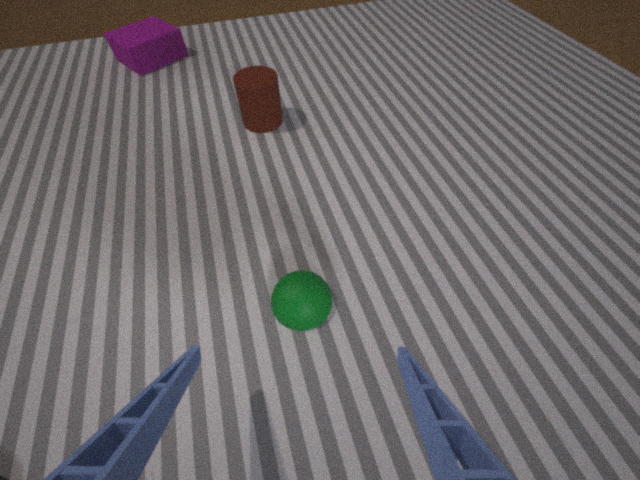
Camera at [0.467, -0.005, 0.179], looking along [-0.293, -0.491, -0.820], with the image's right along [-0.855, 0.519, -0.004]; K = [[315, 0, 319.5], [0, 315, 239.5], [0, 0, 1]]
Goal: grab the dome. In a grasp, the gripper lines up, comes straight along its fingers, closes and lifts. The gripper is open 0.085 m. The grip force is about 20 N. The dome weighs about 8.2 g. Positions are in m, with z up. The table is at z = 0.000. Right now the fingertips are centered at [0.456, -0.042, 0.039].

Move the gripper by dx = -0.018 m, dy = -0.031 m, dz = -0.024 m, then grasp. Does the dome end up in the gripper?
No.

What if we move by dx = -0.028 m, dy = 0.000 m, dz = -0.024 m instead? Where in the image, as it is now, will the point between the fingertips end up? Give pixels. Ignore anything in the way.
[348, 337]

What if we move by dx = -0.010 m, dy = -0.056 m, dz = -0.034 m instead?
[272, 281]

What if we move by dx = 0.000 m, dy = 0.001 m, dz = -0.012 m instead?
[301, 362]

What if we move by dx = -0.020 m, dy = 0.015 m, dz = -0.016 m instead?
[353, 367]

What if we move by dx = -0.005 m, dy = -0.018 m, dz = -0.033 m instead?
[295, 336]

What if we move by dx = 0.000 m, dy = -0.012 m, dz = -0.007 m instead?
[287, 336]
